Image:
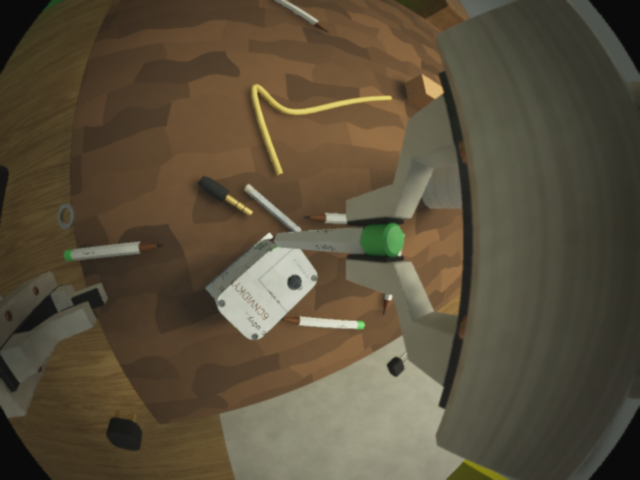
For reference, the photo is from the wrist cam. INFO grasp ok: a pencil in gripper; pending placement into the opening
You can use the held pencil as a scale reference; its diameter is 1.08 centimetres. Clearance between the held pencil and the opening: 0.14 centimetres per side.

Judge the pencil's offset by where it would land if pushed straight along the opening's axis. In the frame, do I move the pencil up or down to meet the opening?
down
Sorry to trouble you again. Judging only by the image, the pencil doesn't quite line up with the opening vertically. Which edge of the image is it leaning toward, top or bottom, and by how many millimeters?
Top, 27 mm
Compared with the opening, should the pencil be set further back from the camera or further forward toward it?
Further back
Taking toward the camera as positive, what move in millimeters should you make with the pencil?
-31 mm
